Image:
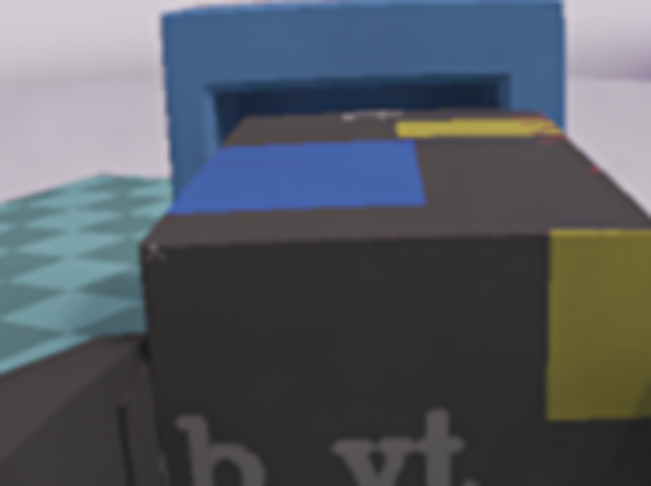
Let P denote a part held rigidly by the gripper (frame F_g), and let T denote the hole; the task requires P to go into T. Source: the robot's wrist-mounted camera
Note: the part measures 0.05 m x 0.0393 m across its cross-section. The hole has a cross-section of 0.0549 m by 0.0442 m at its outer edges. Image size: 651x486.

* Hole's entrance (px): (359, 199)
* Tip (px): (394, 223)
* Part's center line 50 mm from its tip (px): (400, 309)
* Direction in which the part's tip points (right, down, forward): [0.00, -0.37, 0.93]
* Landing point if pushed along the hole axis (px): (393, 197)
